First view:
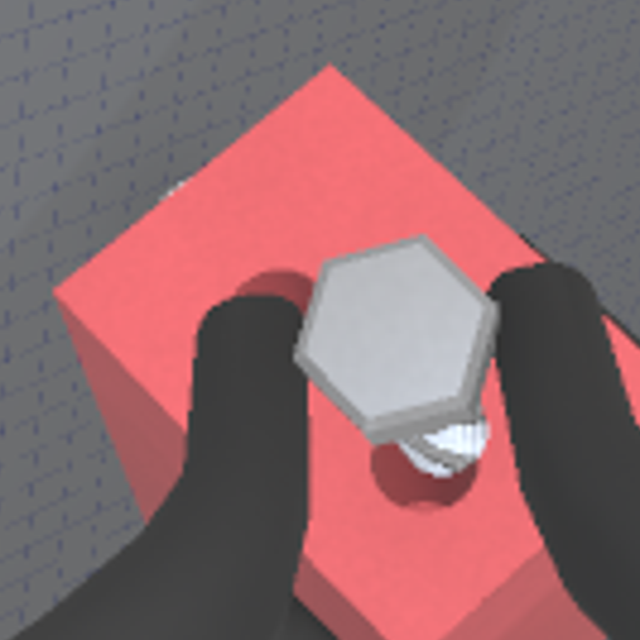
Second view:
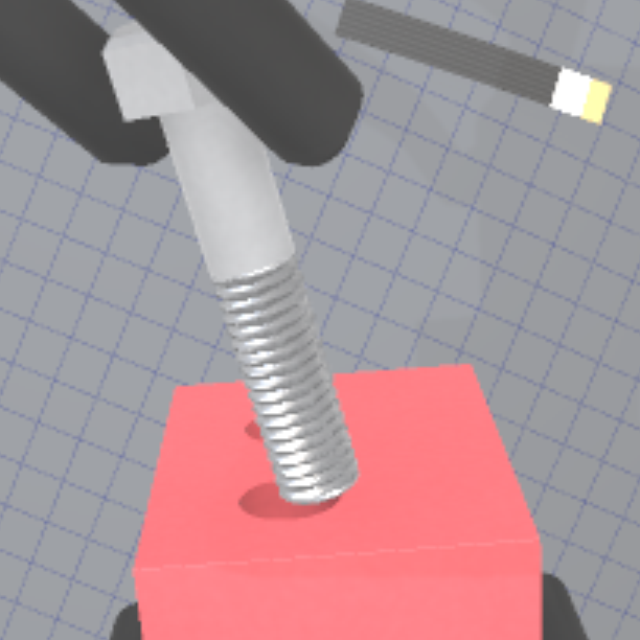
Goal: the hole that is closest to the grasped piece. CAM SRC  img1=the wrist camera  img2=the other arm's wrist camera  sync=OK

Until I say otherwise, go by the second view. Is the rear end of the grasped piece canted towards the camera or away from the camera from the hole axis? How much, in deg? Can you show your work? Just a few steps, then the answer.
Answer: If it were straight, the grasped piece would be seen about 67° from end-on
It's seen about 63° from end-on
Its rear end leans 67 - 63 = 4° towards the camera, so its tip points away from the camera
So: 4 degrees towards
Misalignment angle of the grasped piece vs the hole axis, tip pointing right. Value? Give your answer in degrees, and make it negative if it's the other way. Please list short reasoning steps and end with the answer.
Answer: Tip at (320, 483)
20 mm back along its center line: (239, 219)
If it were straight, that would be at (297, 203)
The difference has a component of 59.2 px left
At about 15.38 px/mm, that's 59.2 / 15.38 = 3.8 mm
Its rear end leans asin(3.8 / 20) = 11° that way, so its tip points right
So: 11
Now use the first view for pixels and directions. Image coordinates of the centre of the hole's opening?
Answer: (424, 461)
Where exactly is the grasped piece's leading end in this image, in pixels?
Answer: (443, 431)
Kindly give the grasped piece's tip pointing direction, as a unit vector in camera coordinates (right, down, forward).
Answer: [0.19, 0.31, 0.93]
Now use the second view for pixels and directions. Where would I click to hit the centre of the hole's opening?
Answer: (289, 498)
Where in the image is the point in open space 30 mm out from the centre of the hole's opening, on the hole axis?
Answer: (251, 66)
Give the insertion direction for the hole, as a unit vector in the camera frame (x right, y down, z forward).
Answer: [0.09, 0.92, 0.37]
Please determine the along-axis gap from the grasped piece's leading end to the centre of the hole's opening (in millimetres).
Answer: 0.7
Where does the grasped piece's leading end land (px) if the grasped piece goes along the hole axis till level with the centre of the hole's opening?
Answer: (321, 493)
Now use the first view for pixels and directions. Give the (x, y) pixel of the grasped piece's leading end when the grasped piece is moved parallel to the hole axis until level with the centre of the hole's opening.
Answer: (443, 434)
